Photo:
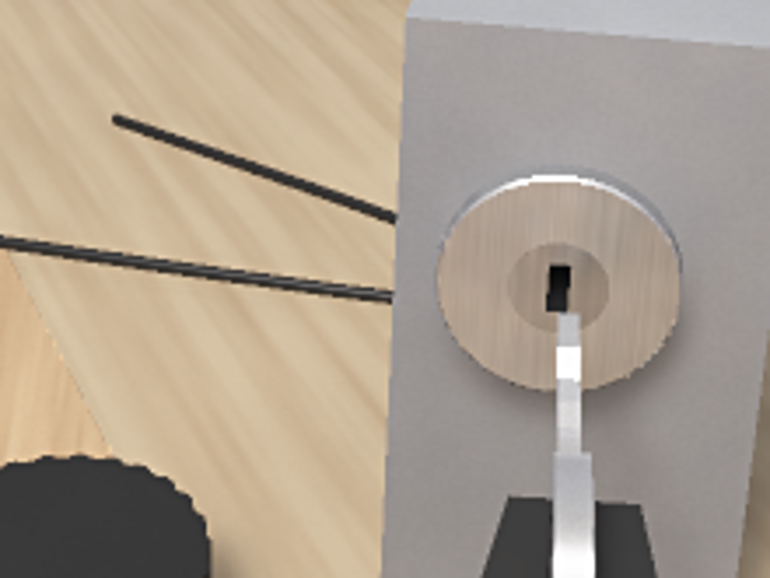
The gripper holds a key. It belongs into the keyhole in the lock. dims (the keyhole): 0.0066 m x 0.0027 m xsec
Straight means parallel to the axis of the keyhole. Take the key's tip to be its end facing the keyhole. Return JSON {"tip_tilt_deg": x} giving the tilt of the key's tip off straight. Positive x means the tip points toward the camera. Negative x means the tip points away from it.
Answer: {"tip_tilt_deg": 2.1}

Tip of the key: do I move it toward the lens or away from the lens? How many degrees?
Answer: Away from the lens, 2.1°

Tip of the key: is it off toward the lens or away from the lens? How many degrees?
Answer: Toward the lens, 2.1°

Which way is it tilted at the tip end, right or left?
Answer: left

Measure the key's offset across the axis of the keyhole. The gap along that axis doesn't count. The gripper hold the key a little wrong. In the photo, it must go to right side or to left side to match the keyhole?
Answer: Left side
